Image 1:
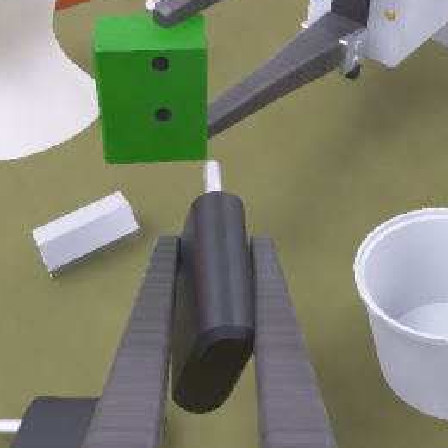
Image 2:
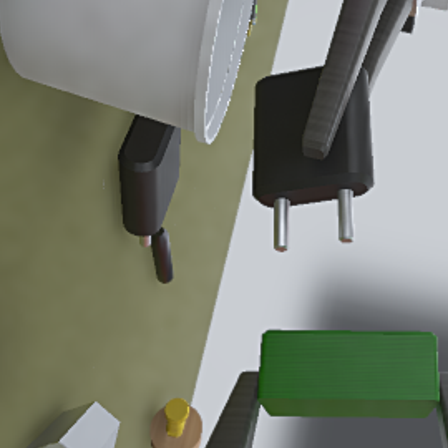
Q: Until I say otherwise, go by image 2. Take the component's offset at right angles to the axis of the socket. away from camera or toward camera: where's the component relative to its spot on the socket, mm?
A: toward camera, 11.0 mm
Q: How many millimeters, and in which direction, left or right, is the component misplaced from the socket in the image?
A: 17.6 mm, left
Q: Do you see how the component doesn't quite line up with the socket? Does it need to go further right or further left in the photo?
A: It needs to go further right.
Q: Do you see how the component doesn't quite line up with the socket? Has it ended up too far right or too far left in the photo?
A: It's ended up too far left.
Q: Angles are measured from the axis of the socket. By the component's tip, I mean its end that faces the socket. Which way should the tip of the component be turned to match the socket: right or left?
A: Left
